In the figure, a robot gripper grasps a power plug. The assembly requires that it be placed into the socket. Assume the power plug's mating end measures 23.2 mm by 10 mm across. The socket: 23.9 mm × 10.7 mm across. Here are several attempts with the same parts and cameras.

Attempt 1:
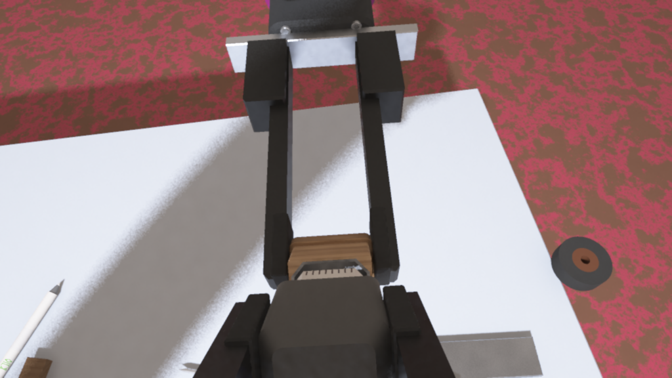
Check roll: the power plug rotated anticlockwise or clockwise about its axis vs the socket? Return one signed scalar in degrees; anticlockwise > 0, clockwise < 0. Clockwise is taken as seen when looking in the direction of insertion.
0.0
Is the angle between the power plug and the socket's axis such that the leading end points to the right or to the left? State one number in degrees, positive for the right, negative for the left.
0.0
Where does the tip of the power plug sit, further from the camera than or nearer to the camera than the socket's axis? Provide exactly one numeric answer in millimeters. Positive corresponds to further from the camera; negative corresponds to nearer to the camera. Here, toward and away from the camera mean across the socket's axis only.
0.0
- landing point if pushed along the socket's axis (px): (330, 278)

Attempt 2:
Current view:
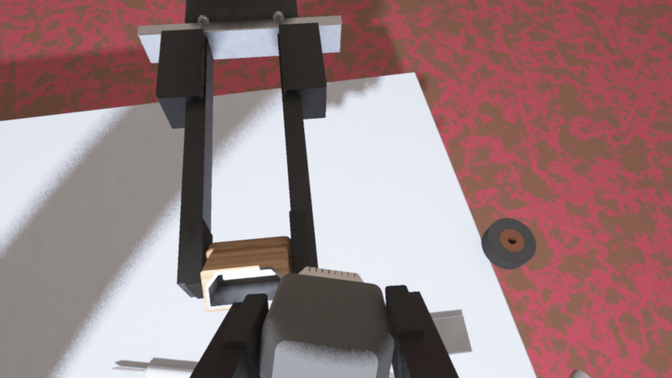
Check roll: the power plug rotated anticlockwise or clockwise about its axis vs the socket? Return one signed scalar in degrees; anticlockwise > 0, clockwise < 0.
-11.3
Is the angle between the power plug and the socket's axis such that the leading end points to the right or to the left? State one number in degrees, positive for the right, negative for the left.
+6.5
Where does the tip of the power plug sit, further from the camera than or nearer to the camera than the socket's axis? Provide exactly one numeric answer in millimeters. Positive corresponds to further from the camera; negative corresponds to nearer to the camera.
-2.7
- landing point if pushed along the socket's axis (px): (328, 278)

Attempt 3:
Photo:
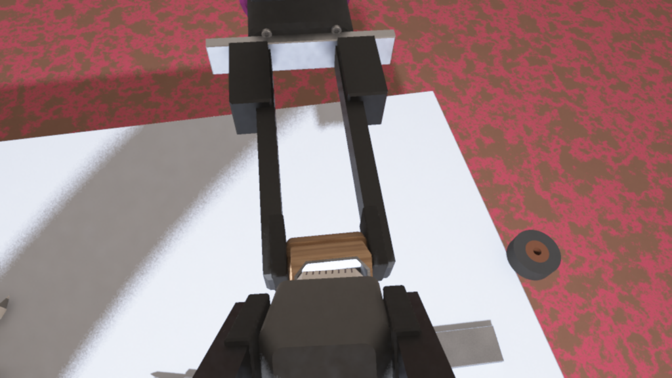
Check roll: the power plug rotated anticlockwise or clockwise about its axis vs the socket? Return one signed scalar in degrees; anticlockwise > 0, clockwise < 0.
-0.5
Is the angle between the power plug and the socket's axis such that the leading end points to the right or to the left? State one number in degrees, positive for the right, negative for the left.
+6.7
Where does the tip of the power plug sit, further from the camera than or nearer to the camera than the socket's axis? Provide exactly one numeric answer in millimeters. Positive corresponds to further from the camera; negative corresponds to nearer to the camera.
-1.4
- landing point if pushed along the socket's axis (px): (327, 274)

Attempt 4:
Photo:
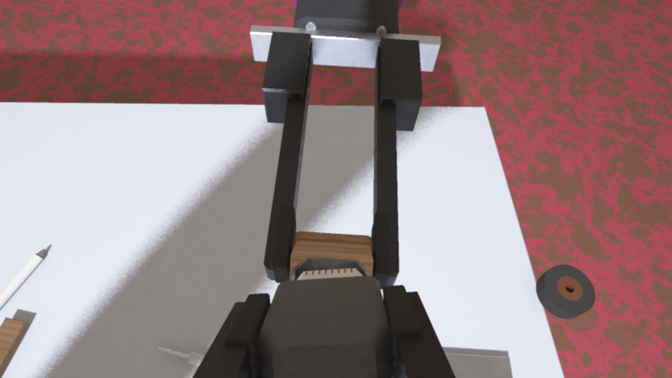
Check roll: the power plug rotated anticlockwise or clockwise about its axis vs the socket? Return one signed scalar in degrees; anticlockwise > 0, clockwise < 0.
+7.3
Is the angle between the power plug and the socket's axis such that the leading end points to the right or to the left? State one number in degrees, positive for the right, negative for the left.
0.0
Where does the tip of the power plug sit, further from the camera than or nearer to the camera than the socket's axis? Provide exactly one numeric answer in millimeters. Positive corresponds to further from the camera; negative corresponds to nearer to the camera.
+0.1
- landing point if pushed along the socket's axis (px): (330, 276)

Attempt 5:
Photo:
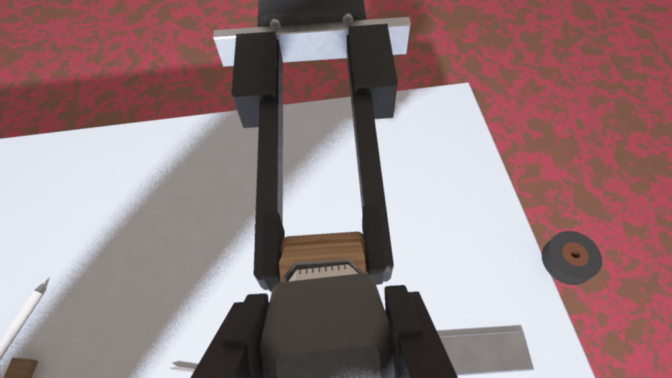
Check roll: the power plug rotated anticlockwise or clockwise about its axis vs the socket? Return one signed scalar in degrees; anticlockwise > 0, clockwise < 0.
+1.7
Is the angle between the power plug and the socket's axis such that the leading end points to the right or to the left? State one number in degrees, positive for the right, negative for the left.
-2.2
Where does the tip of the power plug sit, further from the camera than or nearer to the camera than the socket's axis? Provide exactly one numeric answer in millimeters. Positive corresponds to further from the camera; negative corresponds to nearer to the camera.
+0.1
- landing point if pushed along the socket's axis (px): (324, 279)

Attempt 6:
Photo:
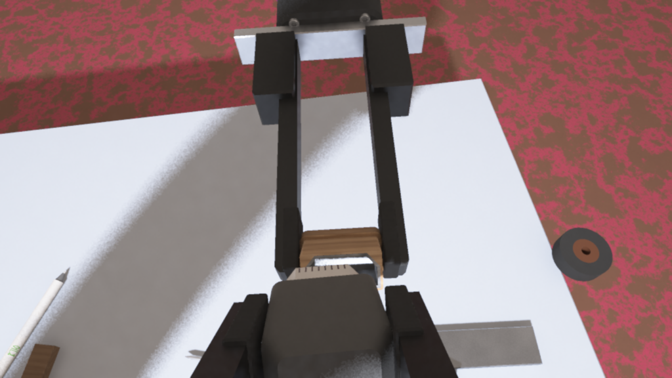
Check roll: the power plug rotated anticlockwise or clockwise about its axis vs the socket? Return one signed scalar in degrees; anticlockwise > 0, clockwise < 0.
+0.3
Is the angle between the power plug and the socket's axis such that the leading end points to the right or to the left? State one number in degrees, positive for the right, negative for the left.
-4.1
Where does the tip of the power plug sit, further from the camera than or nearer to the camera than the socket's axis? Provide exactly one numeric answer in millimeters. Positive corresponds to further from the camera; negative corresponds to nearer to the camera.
-0.4
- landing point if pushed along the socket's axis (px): (323, 270)

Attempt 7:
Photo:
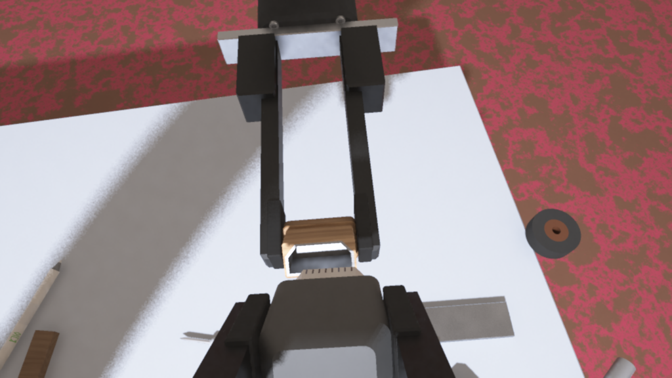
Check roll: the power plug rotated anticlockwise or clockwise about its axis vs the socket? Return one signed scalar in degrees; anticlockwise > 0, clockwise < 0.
-0.5
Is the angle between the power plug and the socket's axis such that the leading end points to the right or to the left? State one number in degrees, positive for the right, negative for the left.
+1.6
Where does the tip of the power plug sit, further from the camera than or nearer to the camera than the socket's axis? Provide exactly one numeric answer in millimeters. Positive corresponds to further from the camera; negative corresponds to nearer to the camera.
-2.5
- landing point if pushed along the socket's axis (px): (329, 252)

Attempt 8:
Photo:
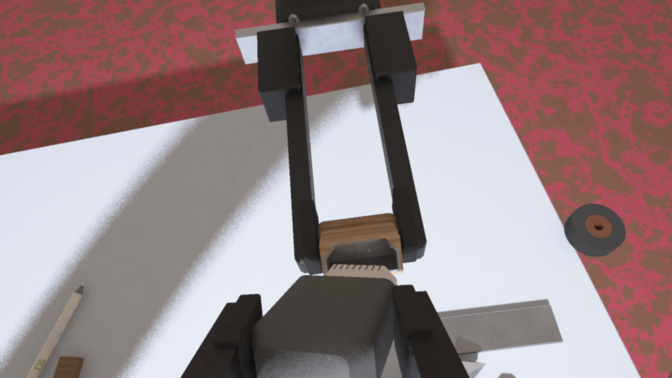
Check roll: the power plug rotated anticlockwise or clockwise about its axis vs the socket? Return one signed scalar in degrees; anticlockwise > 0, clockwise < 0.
-2.7
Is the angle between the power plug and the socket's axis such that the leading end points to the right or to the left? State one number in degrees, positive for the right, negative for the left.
+17.4
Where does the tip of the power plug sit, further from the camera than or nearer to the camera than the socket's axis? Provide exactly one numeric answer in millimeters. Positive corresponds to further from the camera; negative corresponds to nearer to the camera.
+2.3
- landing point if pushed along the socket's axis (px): (358, 265)
